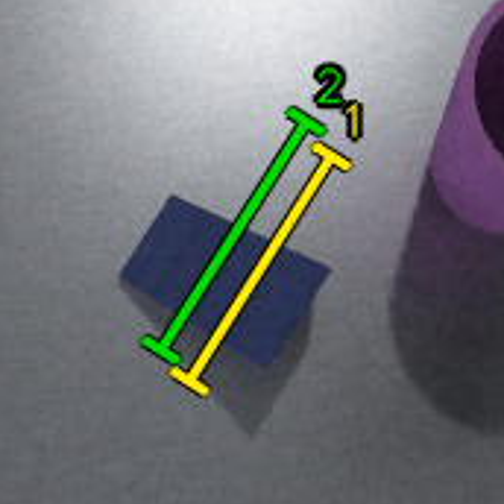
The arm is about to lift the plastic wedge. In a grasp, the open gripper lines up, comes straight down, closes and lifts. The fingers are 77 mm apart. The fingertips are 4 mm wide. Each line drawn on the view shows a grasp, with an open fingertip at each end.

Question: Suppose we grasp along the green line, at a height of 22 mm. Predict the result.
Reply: The fingers miss it, and close on air.
